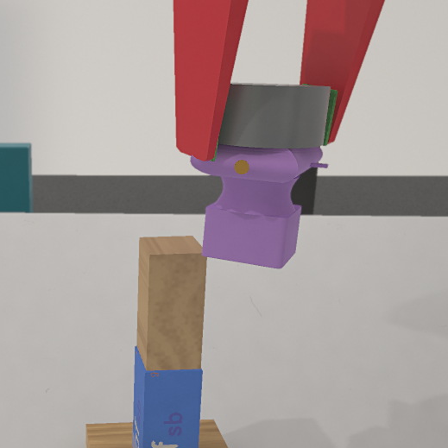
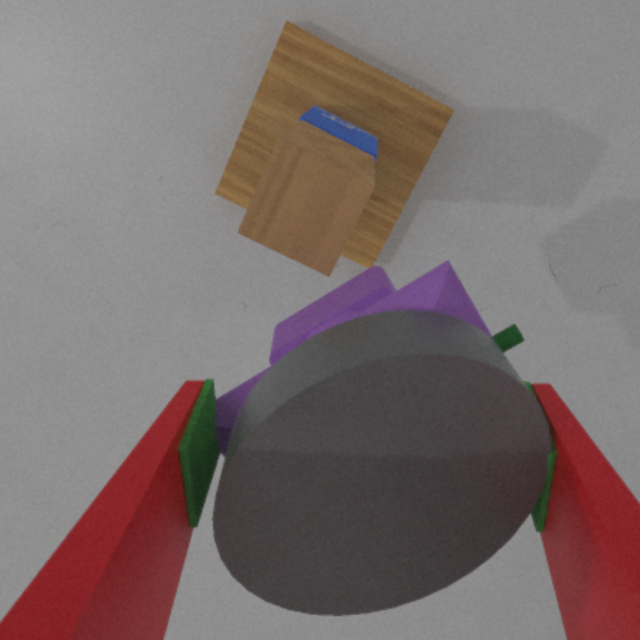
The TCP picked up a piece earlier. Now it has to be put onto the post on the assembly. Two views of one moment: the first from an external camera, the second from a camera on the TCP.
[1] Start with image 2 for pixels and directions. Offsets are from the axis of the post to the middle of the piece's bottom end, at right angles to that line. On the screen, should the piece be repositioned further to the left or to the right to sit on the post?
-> It should be repositioned further to the left.
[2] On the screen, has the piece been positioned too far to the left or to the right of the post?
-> It has been positioned too far to the right.
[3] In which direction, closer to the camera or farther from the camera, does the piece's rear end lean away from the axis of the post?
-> closer
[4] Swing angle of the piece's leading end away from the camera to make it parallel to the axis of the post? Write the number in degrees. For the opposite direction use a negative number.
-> -2
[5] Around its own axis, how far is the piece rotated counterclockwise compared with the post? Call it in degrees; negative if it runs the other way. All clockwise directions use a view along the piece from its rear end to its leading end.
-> -32
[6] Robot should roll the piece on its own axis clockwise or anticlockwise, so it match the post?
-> anticlockwise
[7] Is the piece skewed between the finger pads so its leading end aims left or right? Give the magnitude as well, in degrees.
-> 4 degrees left
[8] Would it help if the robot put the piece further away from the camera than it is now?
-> No
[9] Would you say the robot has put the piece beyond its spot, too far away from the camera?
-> Yes
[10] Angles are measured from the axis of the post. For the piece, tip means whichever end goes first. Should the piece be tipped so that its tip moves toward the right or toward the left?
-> Its tip should move toward the right.
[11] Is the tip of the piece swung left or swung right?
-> It's swung left.
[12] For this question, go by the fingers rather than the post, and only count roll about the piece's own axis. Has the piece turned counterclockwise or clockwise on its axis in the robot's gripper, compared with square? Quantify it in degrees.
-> 32 degrees counterclockwise
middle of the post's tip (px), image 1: (172, 244)
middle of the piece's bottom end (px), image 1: (249, 254)
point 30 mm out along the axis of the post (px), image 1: (174, 179)
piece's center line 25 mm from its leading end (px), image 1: (255, 194)
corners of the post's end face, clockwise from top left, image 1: (139, 237), (192, 235), (207, 252), (149, 254)
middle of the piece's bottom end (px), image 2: (357, 345)
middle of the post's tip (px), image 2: (304, 210)
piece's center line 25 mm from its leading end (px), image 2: (363, 385)
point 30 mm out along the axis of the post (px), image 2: (291, 239)
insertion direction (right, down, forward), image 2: [0.03, -0.38, 0.93]
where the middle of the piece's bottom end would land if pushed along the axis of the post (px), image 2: (357, 341)
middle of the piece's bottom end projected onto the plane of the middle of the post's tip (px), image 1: (248, 261)
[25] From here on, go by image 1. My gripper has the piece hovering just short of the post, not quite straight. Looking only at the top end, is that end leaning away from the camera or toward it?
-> Away from the camera.
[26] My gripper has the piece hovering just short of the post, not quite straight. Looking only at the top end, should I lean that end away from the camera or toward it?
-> Toward the camera.
